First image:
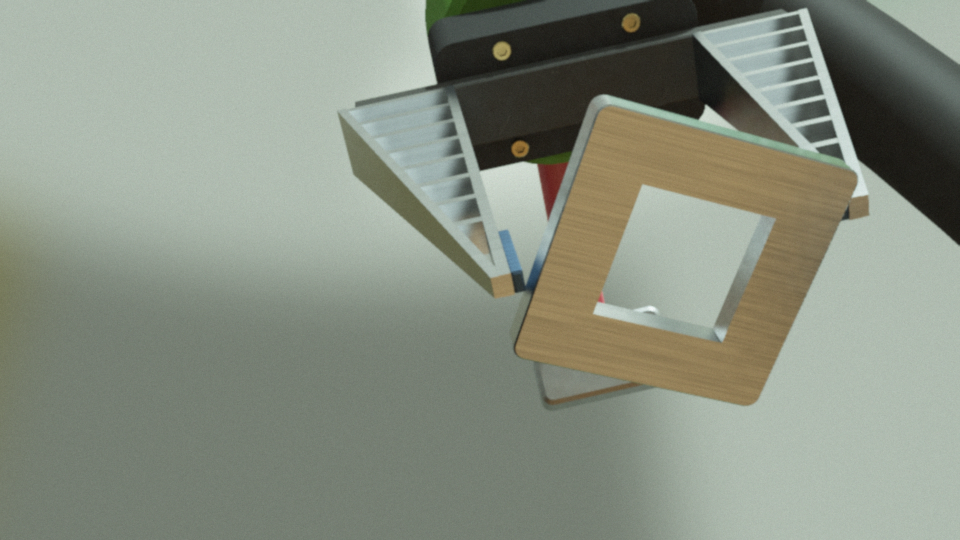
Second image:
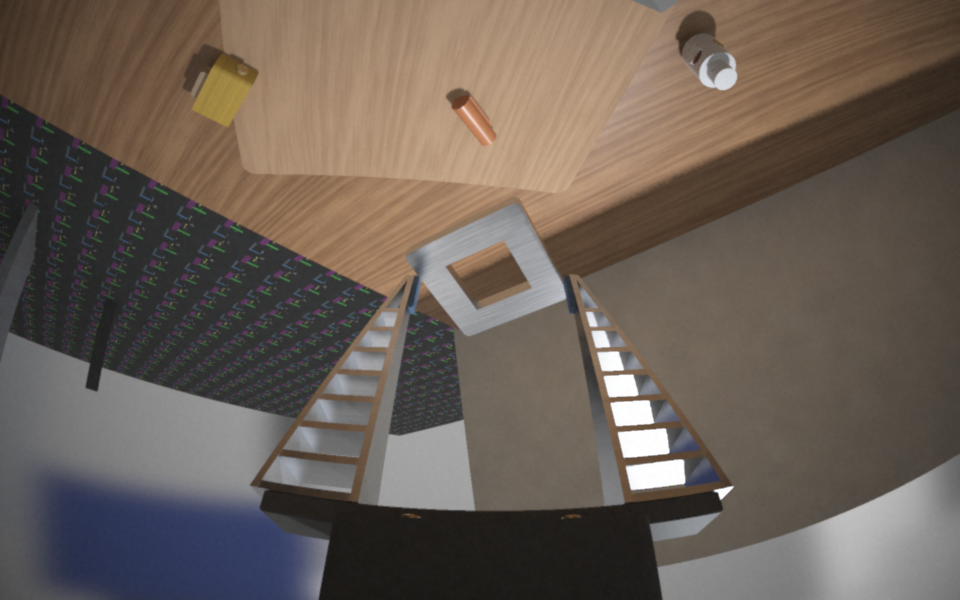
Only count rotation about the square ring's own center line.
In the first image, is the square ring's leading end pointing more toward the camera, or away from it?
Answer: toward

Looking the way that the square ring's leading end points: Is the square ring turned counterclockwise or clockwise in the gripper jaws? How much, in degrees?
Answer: 28 degrees counterclockwise

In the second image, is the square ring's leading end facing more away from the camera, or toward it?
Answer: away
